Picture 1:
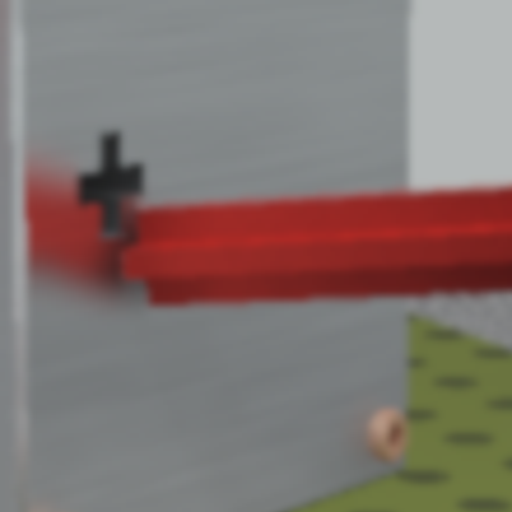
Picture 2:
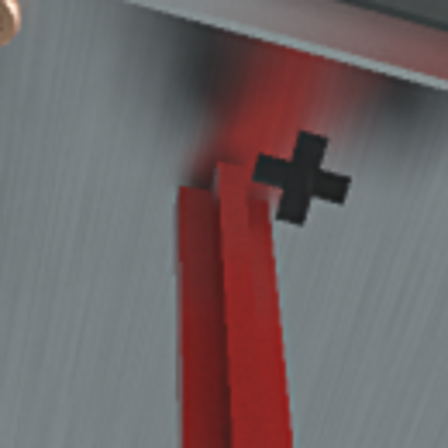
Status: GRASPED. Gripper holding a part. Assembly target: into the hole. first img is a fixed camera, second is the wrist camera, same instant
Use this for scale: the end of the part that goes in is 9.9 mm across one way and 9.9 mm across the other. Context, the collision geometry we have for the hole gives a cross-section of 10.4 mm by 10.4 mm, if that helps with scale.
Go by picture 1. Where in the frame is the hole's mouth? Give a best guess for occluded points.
(111, 184)
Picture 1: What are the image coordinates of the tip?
(146, 256)
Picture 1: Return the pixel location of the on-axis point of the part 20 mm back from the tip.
(323, 247)
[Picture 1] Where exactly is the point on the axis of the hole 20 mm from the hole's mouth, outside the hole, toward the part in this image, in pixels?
(278, 203)
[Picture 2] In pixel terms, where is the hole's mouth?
(301, 179)
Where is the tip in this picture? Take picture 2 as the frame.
(221, 203)
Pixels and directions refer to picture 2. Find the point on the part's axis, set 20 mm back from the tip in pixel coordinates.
(227, 310)
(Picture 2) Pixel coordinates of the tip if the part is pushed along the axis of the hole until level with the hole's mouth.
(222, 200)
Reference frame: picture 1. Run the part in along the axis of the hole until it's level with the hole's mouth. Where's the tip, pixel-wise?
(140, 255)
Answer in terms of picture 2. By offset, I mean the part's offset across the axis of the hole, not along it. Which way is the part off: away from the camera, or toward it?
away
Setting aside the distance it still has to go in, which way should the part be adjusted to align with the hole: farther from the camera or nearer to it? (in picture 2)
Nearer
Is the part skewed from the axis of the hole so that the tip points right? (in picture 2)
No
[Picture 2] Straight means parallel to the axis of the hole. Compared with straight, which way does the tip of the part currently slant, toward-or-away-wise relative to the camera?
Toward the camera
